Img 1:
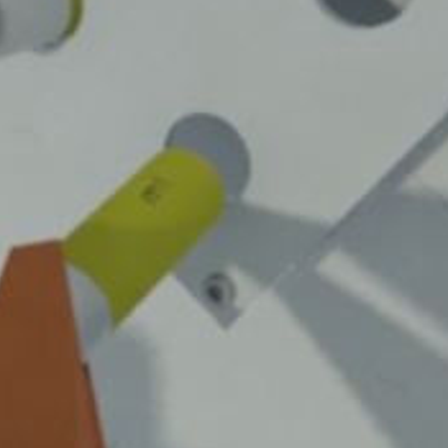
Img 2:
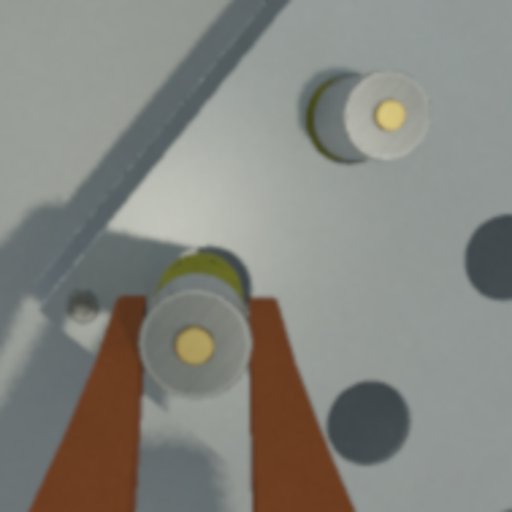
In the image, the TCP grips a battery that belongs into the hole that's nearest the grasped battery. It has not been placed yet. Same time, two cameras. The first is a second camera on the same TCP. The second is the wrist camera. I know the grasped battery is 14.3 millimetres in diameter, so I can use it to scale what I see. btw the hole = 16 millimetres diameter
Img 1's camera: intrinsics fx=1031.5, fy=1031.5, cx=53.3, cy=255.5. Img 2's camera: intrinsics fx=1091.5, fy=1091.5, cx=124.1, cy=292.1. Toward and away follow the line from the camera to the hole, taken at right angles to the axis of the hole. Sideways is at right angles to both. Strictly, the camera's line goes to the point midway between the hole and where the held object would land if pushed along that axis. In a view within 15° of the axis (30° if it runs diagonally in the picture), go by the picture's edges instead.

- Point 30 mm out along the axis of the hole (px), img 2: [247, 315]

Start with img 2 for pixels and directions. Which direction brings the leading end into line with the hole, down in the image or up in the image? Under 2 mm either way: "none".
none

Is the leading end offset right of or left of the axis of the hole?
Left
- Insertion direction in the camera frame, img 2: [-0.12, -0.13, 0.98]

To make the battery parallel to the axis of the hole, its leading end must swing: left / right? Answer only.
Left

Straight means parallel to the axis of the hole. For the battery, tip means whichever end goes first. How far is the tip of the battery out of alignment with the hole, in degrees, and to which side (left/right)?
11.3 degrees, right
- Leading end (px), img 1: [186, 187]
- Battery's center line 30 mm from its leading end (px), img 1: [81, 291]
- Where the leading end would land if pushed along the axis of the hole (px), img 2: [193, 289]
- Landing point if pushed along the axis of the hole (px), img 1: [204, 176]
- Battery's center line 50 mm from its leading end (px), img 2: [195, 344]
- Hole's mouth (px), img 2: [208, 290]
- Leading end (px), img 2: [199, 293]
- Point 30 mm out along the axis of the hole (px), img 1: [101, 221]
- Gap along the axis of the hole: 0.60 cm
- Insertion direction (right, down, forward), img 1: [0.60, -0.35, 0.72]
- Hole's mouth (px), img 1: [205, 160]

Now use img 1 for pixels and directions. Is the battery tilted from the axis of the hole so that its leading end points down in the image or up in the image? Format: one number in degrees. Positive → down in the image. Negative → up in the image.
-9.4

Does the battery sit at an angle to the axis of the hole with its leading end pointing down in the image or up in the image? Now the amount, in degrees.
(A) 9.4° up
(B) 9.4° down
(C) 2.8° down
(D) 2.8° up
A
